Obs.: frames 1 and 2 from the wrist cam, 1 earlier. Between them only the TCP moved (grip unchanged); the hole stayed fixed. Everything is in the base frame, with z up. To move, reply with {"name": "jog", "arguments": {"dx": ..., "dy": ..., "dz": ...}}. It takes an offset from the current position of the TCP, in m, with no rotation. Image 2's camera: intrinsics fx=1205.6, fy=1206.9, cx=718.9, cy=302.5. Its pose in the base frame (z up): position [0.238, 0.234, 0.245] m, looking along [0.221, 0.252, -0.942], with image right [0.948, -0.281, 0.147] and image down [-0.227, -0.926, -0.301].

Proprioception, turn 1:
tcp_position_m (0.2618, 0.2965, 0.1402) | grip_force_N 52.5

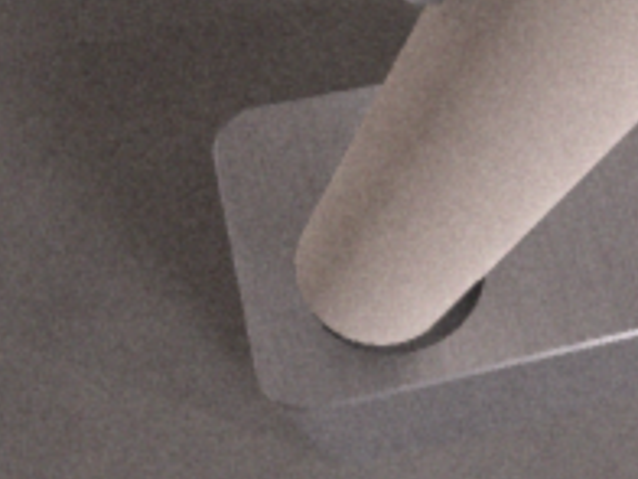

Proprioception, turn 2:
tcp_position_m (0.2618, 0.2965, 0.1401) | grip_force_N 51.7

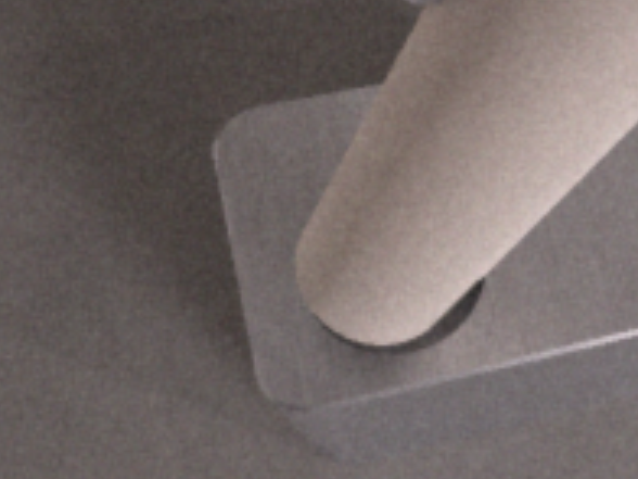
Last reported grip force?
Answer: 51.7 N
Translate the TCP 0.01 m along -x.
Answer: {"name": "jog", "arguments": {"dx": -0.0100, "dy": 0.0000, "dz": 0.0000}}
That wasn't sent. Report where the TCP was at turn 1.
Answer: (0.2618, 0.2965, 0.1402)
